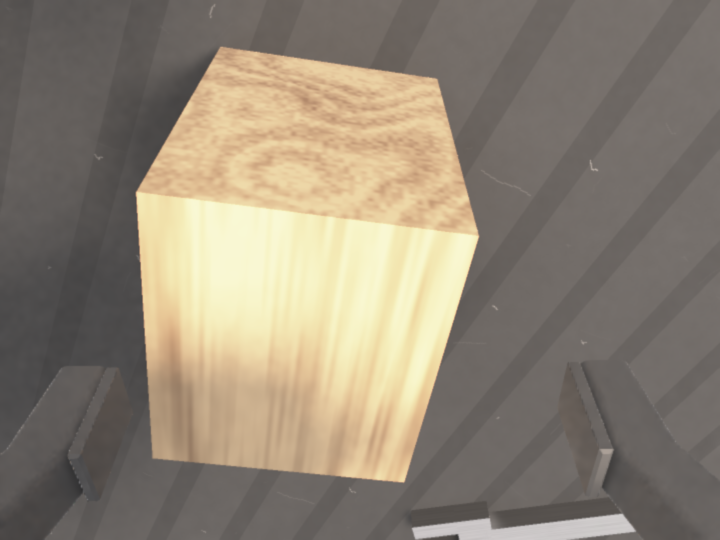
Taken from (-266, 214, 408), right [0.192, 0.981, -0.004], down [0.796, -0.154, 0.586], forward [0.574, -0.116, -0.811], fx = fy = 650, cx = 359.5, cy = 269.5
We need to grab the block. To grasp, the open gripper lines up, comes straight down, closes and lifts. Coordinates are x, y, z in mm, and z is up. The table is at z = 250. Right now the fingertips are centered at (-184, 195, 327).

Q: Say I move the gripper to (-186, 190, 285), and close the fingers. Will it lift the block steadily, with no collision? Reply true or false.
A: true

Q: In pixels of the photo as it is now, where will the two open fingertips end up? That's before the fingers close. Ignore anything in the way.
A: (155, 252) and (493, 247)

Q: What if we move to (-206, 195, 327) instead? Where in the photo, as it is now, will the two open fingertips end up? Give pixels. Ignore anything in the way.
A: (71, 292) and (559, 286)

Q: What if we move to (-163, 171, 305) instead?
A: (93, 394) and (431, 390)
